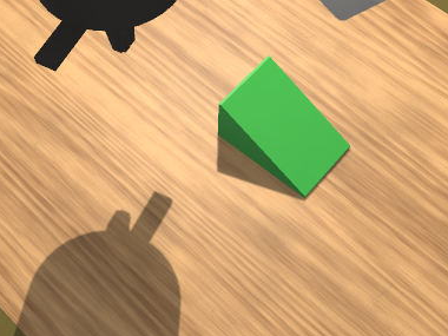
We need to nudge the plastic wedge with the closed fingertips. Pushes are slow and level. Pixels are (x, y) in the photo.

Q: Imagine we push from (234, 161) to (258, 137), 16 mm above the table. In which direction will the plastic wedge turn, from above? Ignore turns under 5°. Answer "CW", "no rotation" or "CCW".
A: no rotation
